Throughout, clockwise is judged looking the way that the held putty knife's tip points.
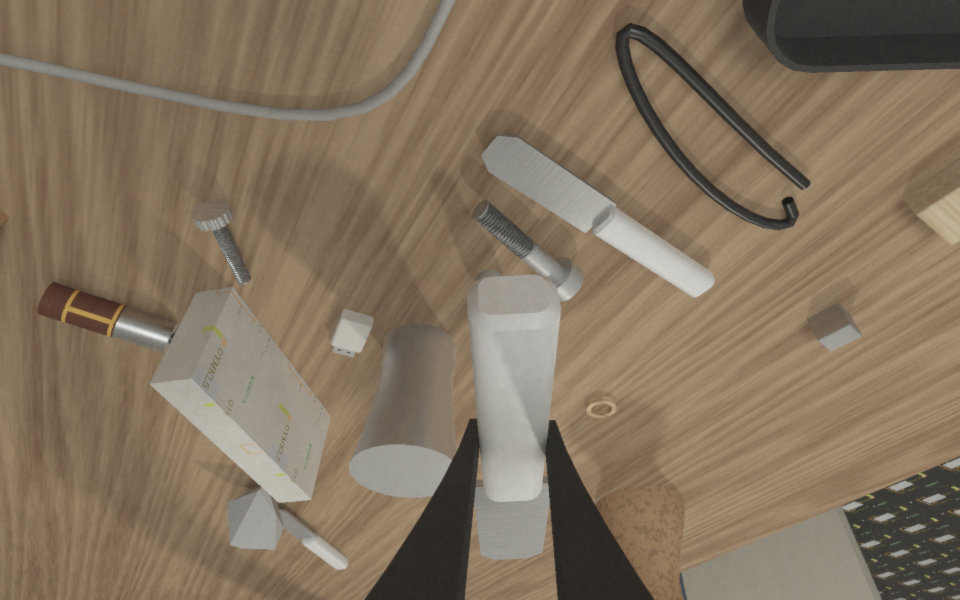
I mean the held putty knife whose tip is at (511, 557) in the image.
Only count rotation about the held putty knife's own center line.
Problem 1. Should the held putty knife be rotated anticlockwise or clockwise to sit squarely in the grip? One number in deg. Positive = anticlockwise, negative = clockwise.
-5
